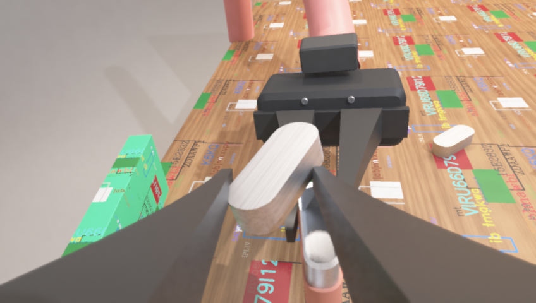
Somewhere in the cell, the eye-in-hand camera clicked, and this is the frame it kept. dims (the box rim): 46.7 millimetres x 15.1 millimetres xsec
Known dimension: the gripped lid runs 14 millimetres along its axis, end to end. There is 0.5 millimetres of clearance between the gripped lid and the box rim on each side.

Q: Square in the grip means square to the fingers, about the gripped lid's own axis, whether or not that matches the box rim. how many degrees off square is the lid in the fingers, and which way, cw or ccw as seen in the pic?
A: 32.2° cw

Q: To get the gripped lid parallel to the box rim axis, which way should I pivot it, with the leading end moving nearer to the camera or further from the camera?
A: further

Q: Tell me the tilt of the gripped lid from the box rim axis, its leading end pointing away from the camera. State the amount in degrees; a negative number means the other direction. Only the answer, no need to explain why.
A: -6.6

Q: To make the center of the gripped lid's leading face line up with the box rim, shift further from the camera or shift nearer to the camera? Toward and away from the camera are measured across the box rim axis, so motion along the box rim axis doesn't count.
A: nearer

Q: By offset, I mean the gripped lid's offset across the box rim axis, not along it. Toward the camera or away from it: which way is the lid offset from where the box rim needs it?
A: Away

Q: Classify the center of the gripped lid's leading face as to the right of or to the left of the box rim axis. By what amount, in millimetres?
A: 13.6 mm left

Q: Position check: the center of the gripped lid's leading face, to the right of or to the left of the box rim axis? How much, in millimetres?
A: 13.6 mm left

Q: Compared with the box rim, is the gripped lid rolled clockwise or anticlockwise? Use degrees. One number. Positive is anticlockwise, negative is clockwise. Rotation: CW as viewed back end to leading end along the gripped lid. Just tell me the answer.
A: -31.1

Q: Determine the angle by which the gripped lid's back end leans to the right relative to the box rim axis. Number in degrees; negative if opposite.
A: -8.0

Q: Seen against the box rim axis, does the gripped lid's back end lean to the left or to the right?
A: left
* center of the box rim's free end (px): (317, 221)
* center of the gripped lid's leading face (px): (282, 186)
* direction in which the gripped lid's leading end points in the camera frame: [0.26, 0.76, 0.59]
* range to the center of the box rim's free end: 17.2 cm
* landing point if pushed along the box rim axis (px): (287, 217)
